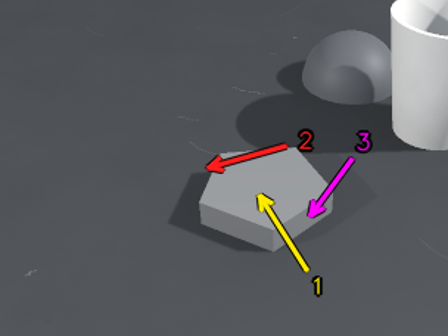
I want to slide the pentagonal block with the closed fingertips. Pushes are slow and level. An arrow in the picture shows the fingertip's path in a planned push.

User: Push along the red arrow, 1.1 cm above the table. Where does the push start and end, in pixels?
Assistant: From (285, 146) to (209, 167)

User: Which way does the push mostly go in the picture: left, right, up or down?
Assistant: left

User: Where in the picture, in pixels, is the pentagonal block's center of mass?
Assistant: (264, 193)

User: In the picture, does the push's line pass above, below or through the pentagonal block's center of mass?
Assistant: Above it

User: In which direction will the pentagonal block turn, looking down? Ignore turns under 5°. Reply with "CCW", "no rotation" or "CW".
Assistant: CCW
